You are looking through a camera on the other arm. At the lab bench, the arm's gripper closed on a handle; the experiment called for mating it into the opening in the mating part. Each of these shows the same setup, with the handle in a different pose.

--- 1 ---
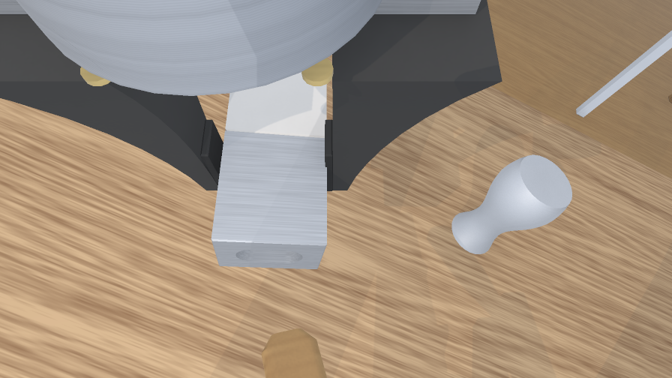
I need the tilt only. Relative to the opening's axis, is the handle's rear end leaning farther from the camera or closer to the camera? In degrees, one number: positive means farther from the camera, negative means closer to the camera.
-16
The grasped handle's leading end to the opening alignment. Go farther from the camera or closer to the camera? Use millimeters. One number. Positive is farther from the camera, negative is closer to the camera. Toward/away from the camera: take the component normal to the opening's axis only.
-0.8
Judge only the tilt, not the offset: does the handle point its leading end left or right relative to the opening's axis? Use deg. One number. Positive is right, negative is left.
-14

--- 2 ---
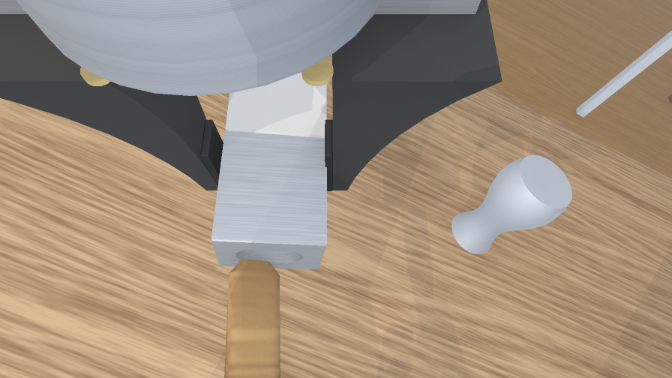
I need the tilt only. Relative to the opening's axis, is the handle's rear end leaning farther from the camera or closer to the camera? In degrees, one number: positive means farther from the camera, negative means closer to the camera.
1
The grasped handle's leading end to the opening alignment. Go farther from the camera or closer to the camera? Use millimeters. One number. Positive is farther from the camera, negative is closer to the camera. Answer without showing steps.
-4.4
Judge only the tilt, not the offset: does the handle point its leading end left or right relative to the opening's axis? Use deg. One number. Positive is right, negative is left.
-3

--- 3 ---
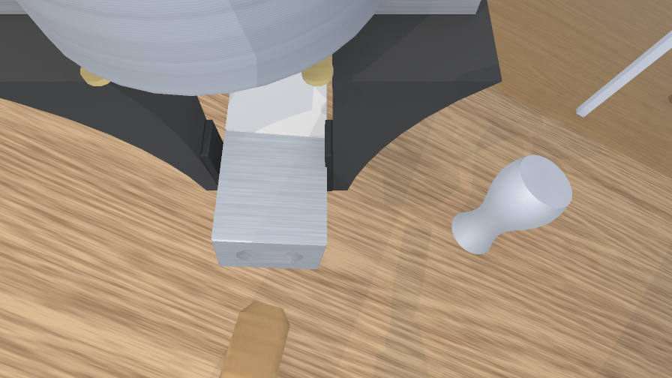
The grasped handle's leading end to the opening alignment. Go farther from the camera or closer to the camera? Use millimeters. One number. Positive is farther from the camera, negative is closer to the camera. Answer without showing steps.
-6.1
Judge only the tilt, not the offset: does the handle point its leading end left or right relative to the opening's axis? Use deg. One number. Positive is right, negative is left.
12
